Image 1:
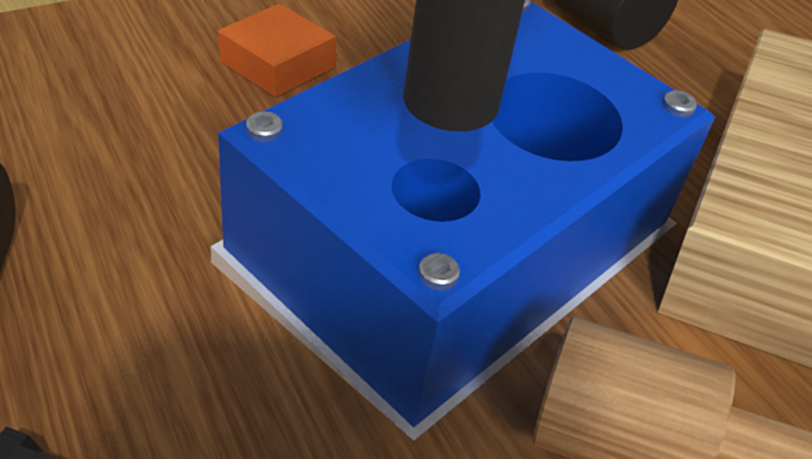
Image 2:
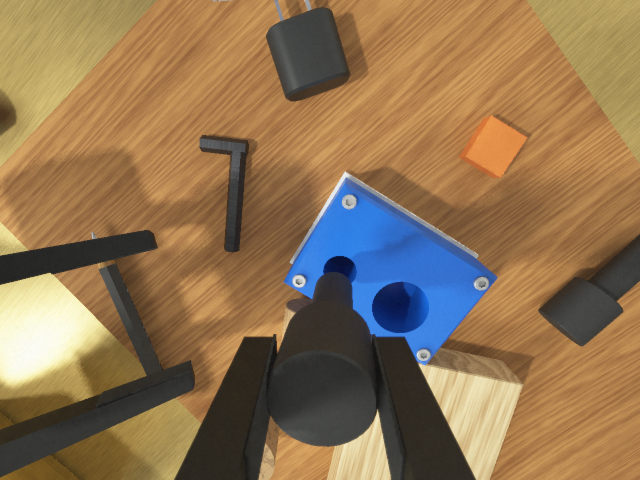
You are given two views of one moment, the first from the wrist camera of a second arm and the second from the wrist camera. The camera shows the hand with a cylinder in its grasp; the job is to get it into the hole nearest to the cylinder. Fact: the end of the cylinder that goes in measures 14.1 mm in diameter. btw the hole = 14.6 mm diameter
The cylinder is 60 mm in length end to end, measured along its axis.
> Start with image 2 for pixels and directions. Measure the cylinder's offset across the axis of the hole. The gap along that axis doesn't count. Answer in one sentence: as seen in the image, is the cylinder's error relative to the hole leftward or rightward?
Its error is leftward.
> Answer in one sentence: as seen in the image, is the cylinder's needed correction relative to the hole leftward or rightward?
Its needed correction is rightward.
